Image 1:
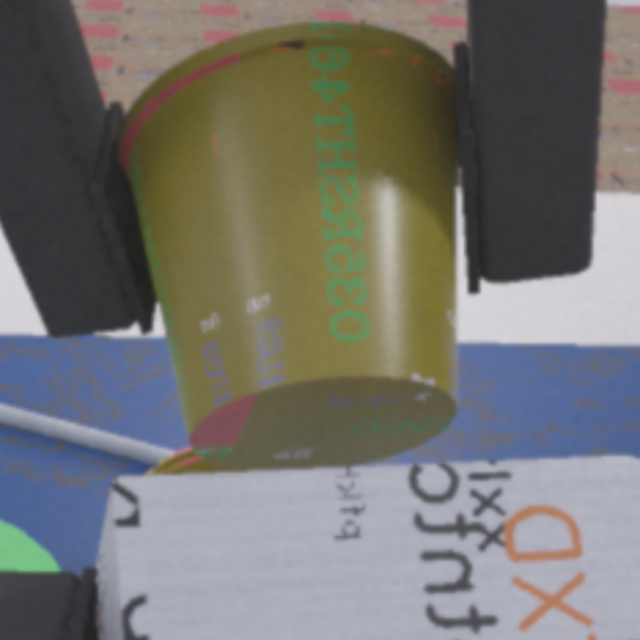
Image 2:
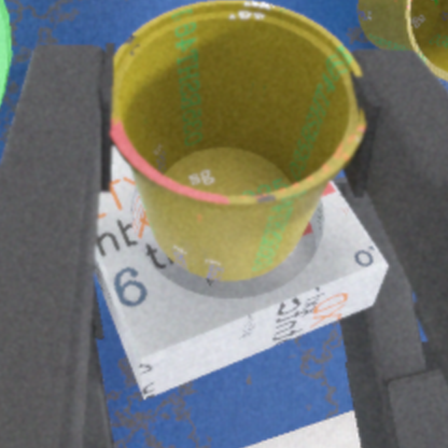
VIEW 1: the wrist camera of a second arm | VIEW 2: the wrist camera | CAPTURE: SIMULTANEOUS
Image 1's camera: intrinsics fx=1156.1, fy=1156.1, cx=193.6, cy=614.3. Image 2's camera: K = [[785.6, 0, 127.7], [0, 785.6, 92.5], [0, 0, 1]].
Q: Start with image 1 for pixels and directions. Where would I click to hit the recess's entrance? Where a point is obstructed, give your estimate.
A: (347, 530)

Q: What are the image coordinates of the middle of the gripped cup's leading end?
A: (321, 430)

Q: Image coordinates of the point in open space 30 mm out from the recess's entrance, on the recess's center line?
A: (319, 301)

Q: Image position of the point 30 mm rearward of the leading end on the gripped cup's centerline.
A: (296, 198)

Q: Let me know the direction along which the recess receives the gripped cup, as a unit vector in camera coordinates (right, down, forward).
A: [0.09, 0.98, -0.20]

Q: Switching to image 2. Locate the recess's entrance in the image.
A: (226, 209)

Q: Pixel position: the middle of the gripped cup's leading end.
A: (225, 209)

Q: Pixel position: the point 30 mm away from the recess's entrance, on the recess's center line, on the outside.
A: (231, 125)

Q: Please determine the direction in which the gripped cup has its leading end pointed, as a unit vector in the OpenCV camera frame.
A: [0.06, 0.64, 0.77]

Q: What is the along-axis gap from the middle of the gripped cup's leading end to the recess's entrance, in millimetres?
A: 10.7 mm

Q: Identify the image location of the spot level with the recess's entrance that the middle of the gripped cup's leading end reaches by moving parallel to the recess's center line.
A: (223, 236)

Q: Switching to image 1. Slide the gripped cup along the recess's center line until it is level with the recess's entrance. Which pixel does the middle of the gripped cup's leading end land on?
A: (332, 518)

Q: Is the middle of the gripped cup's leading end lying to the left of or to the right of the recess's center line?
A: Left

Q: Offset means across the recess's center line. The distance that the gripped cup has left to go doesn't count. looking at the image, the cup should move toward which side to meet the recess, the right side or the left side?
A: the right side

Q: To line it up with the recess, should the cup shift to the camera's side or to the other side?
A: the other side

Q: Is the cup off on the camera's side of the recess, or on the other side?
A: the camera's side

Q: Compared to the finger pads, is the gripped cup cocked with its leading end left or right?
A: Right
